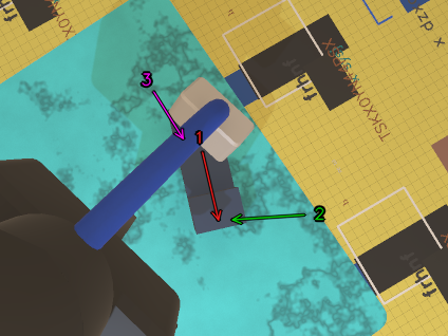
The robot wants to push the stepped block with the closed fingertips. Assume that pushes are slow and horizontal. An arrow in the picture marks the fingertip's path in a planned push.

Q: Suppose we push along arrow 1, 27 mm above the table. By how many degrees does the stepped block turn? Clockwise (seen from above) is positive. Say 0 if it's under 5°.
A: 0
